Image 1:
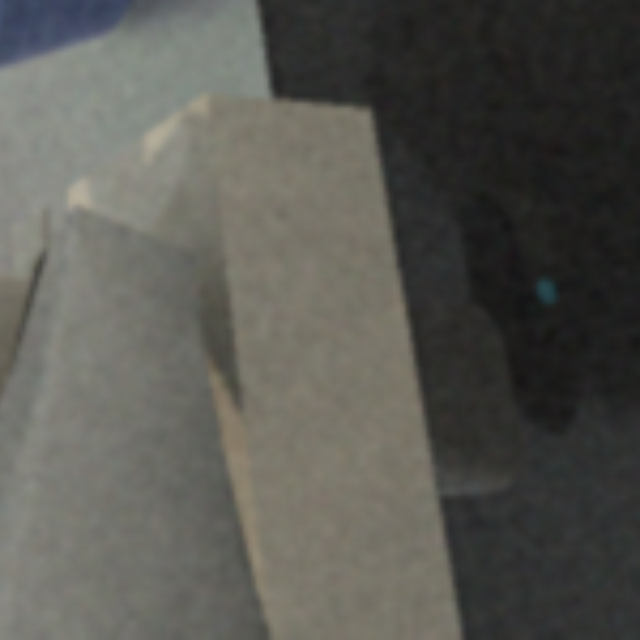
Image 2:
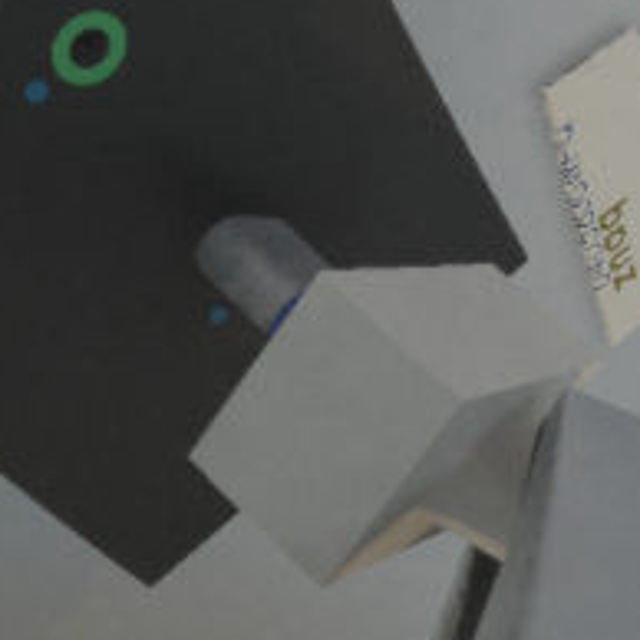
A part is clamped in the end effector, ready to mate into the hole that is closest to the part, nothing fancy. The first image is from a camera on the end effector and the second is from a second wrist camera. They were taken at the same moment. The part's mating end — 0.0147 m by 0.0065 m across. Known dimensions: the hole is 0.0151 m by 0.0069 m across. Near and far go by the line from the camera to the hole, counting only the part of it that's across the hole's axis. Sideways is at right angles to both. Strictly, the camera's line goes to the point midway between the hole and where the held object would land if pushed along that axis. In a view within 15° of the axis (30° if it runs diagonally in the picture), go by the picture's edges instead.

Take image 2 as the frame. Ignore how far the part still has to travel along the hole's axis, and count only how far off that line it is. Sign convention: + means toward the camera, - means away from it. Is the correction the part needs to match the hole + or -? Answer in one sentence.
The correction is -.
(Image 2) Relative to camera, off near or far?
Near
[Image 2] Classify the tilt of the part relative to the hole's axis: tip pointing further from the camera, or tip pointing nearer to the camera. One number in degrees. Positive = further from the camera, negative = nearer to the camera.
-20
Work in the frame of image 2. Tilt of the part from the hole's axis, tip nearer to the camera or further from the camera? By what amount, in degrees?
20 degrees nearer
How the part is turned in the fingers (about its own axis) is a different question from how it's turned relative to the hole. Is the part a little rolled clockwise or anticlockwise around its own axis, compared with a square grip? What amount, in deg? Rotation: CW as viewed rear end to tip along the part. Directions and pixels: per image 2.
23 degrees clockwise
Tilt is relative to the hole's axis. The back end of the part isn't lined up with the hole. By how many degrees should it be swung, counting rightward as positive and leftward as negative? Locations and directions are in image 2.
-5°
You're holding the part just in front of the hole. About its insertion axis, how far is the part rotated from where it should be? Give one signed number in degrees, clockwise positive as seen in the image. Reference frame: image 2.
-26°
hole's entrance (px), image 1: (495, 279)
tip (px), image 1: (488, 396)
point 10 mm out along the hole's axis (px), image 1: (415, 322)
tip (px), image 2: (238, 240)
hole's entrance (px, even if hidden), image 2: (260, 276)
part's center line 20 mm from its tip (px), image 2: (376, 372)
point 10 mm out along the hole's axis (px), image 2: (308, 331)
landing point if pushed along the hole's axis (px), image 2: (226, 226)
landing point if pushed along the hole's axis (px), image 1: (507, 384)
